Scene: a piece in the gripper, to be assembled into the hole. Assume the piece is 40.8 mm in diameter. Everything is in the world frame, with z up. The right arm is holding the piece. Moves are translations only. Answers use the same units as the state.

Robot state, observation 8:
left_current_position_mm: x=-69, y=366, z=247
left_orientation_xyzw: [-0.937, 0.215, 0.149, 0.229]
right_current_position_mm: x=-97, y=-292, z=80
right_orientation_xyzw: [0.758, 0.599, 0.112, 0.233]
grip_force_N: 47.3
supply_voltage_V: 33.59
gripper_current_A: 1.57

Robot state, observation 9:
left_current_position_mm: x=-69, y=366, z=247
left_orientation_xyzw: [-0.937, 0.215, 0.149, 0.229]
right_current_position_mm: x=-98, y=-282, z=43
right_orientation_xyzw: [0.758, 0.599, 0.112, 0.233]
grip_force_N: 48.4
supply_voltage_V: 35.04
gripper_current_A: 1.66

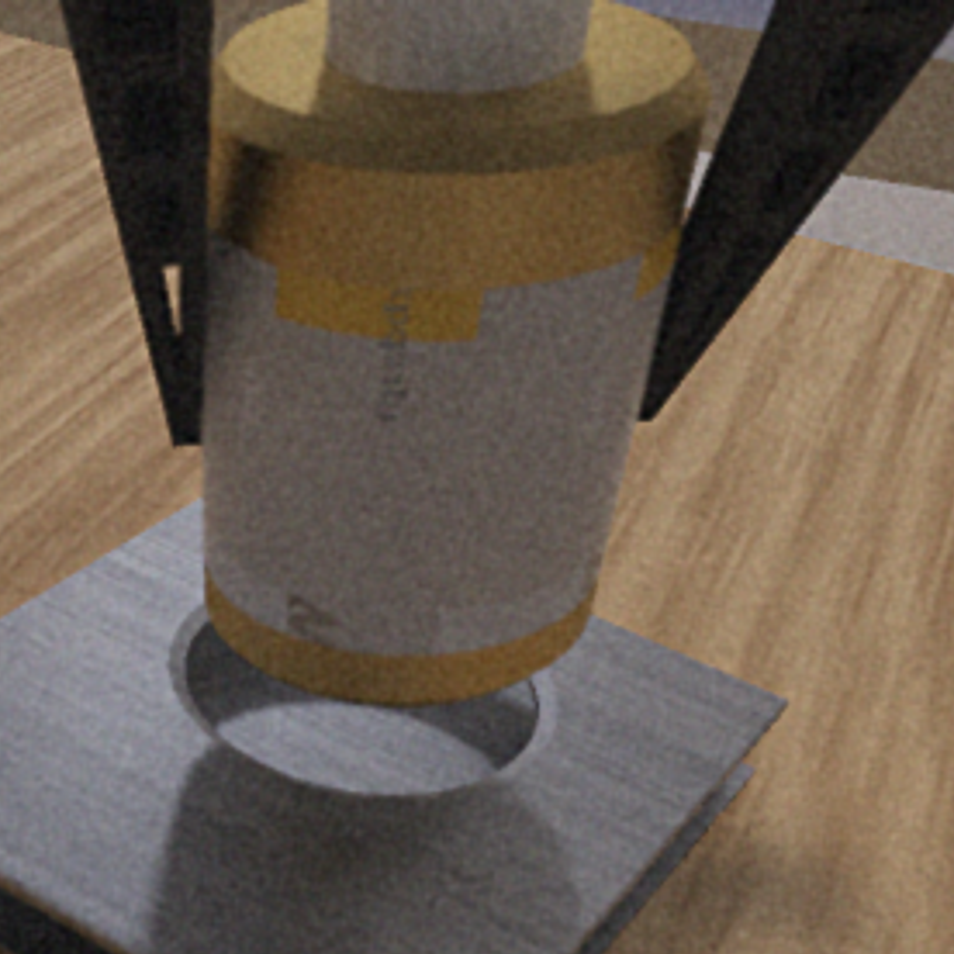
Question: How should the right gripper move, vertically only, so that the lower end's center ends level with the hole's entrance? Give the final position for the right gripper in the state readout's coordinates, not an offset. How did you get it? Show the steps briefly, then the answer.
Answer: Now at x=-98, y=-282, z=43
Move by x=0, y=0, z=-13
x: -98 + 0 = -98
y: -282 + 0 = -282
z: 43 - 13 = 30
Final answer: x=-98, y=-282, z=30
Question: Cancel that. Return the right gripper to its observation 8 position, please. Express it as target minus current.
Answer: x=1, y=-10, z=37
